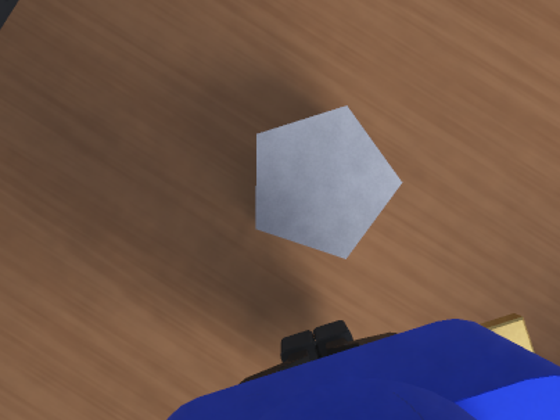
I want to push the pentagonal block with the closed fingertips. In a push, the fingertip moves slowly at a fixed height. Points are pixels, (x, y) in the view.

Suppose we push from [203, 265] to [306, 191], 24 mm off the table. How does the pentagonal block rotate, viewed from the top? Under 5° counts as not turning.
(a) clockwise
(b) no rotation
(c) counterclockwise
b
